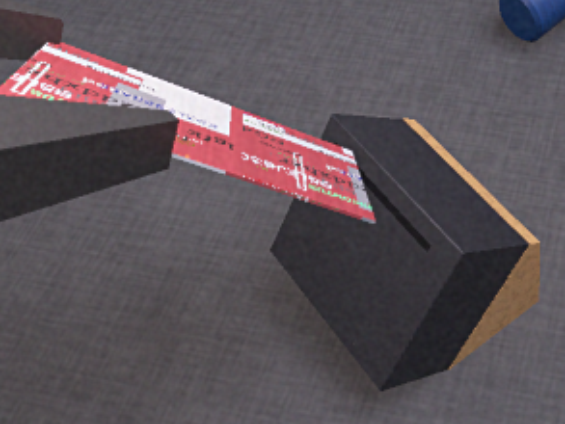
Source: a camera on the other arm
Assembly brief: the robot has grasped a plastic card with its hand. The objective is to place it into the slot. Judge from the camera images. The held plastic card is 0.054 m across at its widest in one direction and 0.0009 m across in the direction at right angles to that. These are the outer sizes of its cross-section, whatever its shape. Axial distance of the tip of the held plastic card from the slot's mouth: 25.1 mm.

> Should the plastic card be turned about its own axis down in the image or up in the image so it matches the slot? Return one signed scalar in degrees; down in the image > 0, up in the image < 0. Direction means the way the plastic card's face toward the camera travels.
10
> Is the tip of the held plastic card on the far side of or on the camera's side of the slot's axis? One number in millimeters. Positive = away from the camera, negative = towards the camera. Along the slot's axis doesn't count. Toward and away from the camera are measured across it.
-20
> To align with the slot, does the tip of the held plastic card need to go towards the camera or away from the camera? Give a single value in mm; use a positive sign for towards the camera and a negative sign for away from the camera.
-20
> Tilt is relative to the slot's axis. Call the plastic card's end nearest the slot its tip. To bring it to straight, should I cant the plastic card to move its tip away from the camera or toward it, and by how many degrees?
Tip away from the camera, 26°
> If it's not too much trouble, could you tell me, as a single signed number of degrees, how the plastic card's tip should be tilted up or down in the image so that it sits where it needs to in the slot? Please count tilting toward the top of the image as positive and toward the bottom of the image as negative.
+21°
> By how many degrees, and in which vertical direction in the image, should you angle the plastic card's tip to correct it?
21° up
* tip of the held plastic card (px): (362, 184)
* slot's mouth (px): (379, 194)
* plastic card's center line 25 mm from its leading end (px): (277, 153)
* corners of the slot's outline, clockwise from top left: (335, 141), (431, 245), (427, 252), (331, 148)
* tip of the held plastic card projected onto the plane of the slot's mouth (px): (422, 182)
